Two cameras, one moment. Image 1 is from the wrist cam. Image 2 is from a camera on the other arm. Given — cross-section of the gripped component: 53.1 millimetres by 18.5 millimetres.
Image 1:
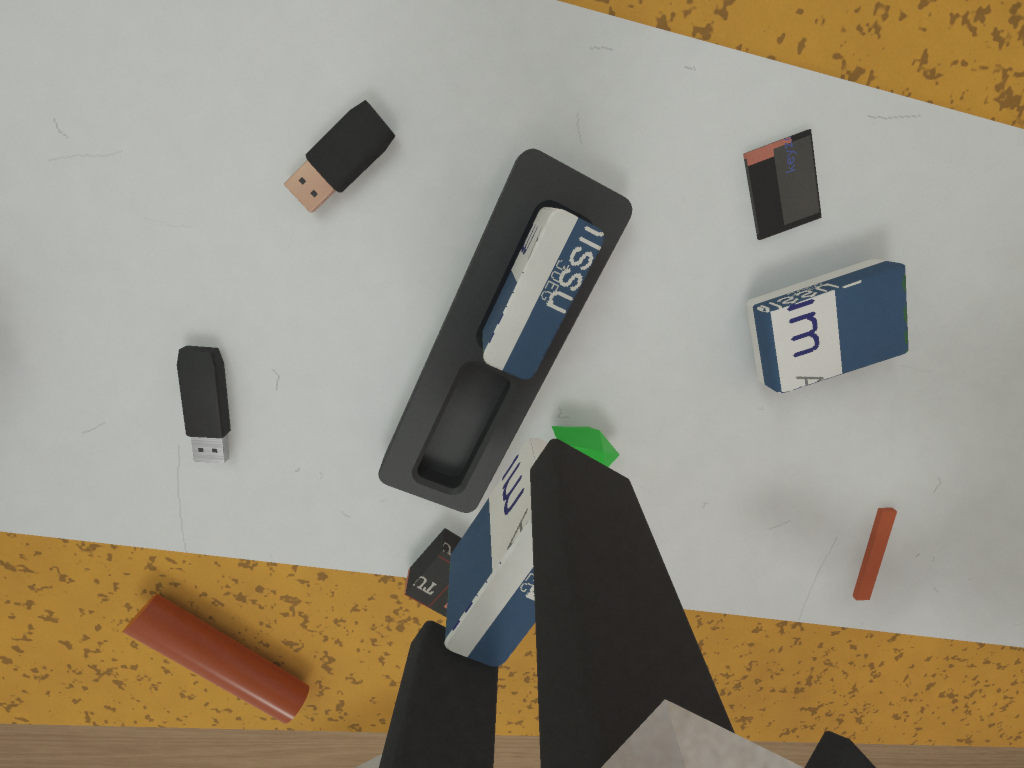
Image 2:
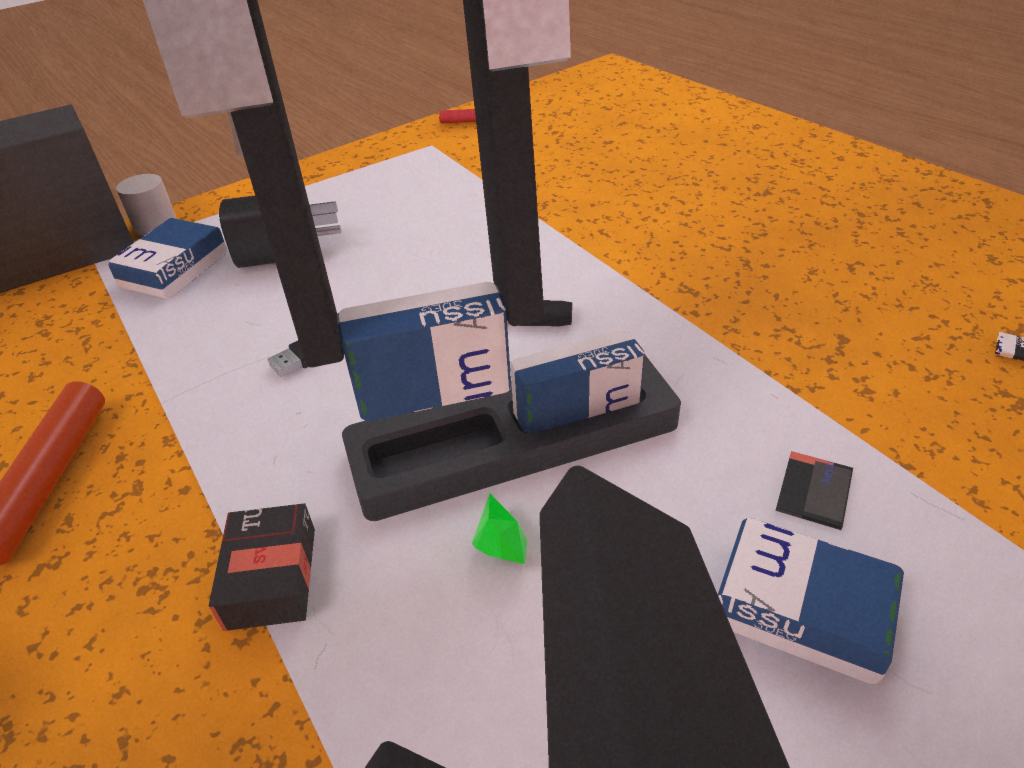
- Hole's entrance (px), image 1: (462, 431)
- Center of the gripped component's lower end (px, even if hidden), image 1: (511, 510)
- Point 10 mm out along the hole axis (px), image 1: (461, 443)
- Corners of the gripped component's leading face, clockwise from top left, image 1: (531, 435), (577, 459), (494, 577), (449, 558)
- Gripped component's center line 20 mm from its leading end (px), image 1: (516, 551)
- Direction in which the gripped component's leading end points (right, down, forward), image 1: [-0.07, -0.35, 0.93]
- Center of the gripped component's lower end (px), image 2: (434, 390)
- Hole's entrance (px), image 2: (434, 441)
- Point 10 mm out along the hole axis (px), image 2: (431, 423)
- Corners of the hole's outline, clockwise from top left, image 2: (364, 443), (489, 408), (504, 438), (374, 476)
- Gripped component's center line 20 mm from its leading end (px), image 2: (427, 346)
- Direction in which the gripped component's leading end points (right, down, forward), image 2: [0.05, 0.74, 0.67]
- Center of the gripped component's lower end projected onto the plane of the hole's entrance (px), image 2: (447, 472)
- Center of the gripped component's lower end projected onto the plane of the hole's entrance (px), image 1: (504, 447)
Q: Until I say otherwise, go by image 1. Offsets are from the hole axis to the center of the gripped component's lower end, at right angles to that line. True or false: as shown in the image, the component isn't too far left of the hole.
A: True
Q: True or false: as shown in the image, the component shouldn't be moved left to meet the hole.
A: False
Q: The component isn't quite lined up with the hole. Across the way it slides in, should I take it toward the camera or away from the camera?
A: toward
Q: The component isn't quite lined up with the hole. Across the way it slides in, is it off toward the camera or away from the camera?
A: away
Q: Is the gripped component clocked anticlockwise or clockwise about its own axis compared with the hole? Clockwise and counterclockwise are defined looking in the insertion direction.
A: Clockwise
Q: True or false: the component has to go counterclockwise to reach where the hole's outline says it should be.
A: True.
